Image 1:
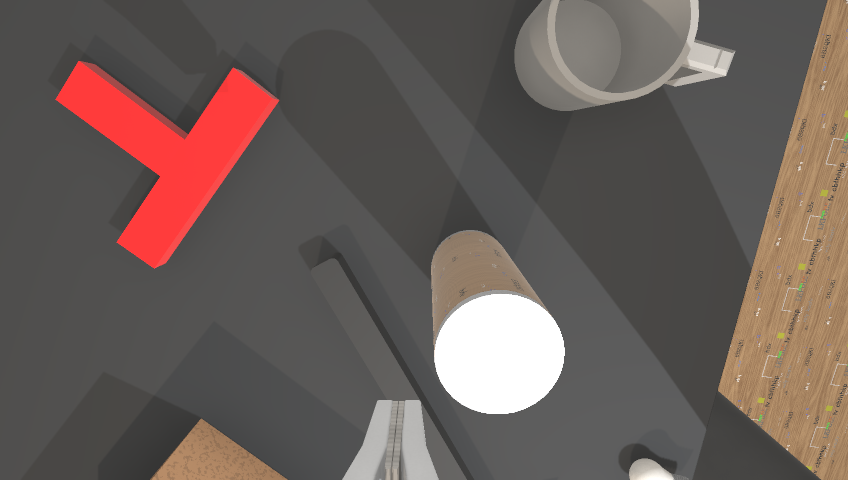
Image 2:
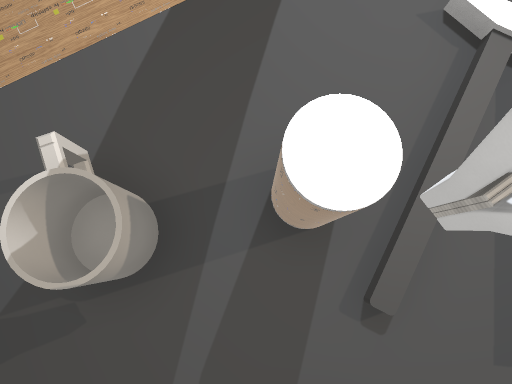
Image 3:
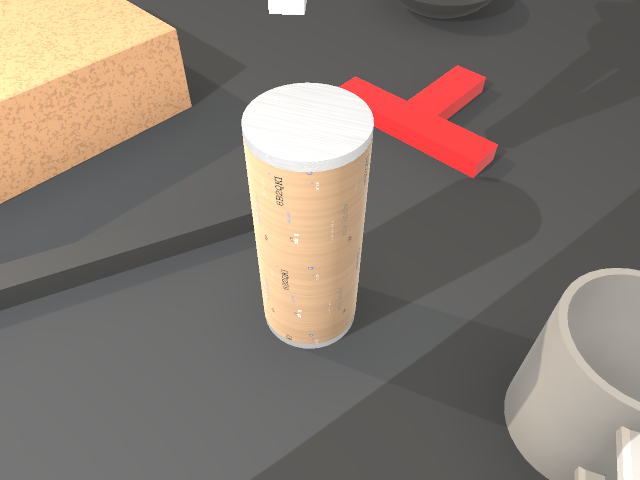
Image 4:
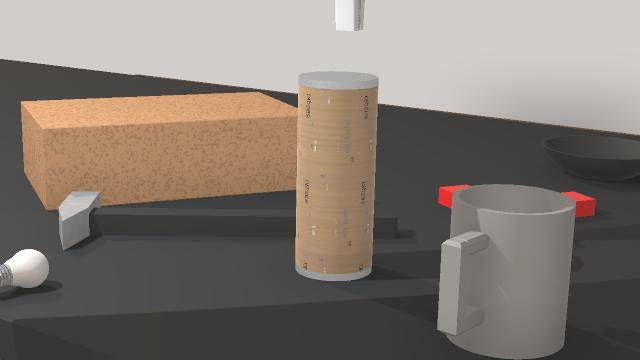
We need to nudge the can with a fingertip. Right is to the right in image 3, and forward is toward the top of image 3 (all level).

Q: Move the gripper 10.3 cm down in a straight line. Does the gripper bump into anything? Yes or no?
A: Yes
